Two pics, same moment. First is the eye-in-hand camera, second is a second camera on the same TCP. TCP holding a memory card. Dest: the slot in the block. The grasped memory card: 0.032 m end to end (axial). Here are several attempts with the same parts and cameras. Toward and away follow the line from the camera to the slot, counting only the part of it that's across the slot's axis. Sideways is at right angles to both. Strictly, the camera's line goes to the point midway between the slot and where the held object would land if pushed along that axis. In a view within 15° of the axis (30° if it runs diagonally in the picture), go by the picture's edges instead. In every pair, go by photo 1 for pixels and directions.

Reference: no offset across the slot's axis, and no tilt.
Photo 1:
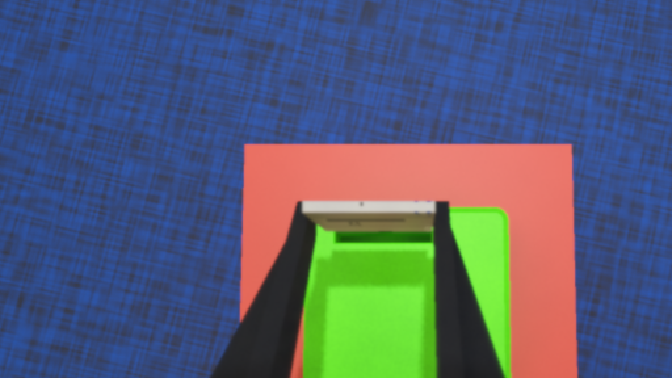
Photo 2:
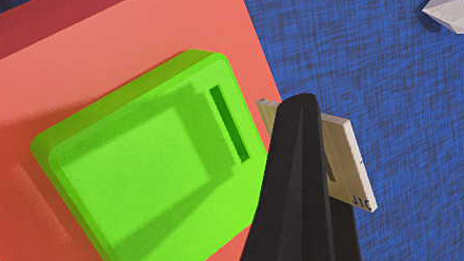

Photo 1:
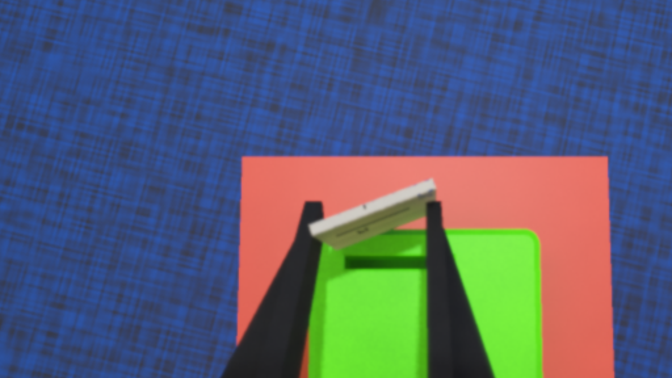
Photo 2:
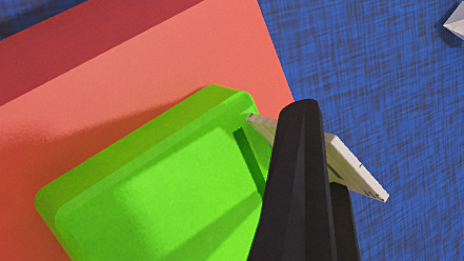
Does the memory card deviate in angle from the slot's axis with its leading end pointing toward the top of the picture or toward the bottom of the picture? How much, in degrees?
0.0°
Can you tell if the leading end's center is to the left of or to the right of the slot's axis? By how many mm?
Left, 3.2 mm
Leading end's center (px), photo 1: [384, 227]
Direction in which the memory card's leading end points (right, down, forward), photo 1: [0.02, 0.11, 0.99]
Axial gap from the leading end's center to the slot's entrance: 0.4 mm

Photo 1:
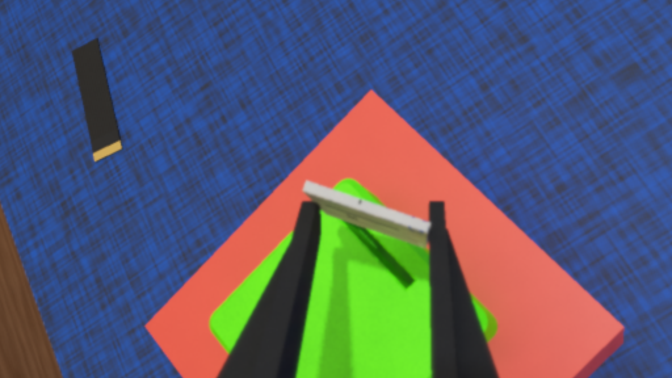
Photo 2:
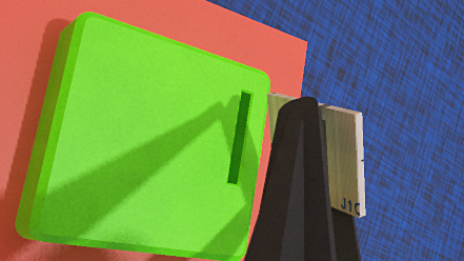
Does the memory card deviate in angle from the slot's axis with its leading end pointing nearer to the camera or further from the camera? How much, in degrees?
Further, 16.6°
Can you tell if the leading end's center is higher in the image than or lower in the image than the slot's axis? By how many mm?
Higher, 4.4 mm
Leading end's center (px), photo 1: [377, 227]
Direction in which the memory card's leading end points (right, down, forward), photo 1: [0.00, 0.11, 0.99]
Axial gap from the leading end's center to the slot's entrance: 9.0 mm

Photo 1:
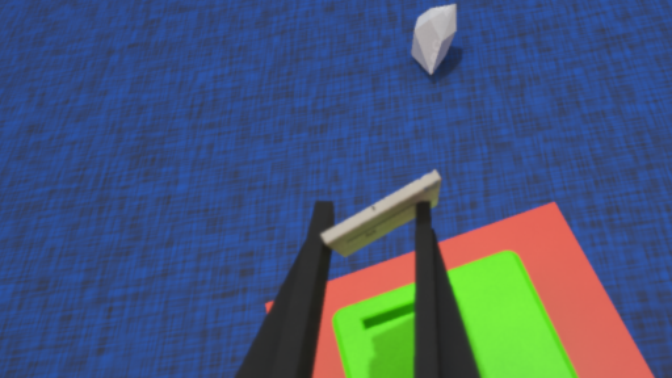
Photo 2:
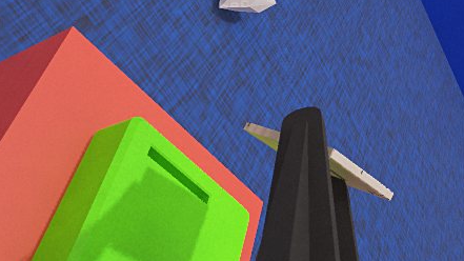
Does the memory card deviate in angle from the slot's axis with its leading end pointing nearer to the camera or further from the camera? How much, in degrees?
Further, 31.5°
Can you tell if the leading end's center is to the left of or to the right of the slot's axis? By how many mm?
Right, 2.2 mm
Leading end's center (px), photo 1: [389, 227]
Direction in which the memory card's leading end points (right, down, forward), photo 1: [0.00, 0.11, 0.99]
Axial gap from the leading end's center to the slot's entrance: 30.2 mm

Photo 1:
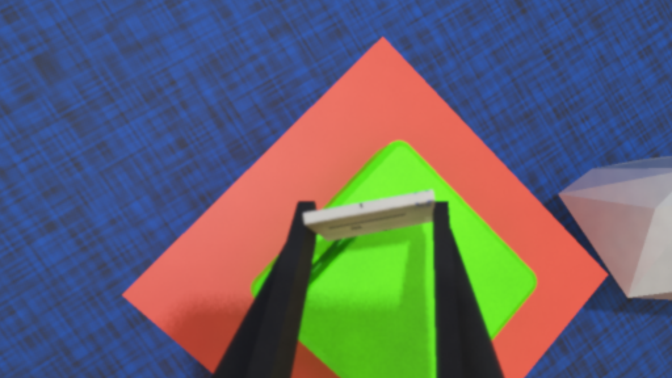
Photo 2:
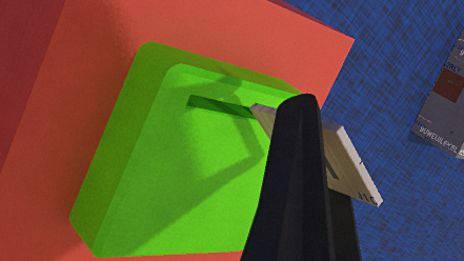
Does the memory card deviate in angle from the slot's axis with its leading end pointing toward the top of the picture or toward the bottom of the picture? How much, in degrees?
Down, 5.2°
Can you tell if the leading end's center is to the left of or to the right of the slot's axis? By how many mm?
Right, 9.0 mm
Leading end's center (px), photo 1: [379, 227]
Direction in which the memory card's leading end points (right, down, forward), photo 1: [0.00, 0.11, 0.99]
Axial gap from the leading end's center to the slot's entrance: 8.9 mm

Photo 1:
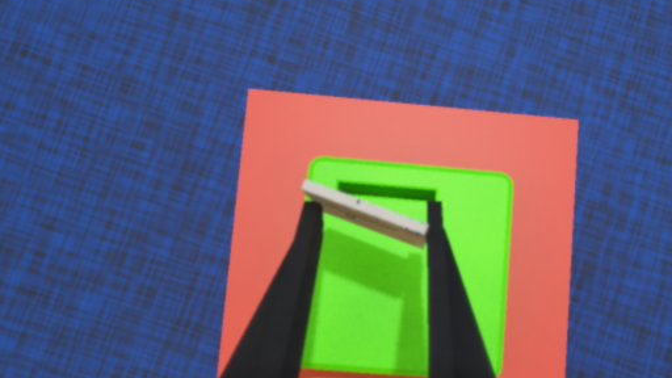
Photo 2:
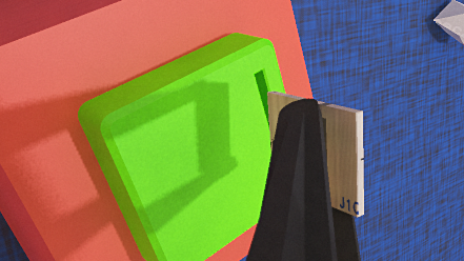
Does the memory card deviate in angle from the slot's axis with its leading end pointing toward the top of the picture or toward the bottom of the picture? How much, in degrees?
Down, 0.1°
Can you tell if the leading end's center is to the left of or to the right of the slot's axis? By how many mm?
Left, 2.8 mm
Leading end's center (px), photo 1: [375, 227]
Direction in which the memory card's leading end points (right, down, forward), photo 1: [0.00, 0.11, 0.99]
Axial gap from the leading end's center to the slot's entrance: 15.6 mm
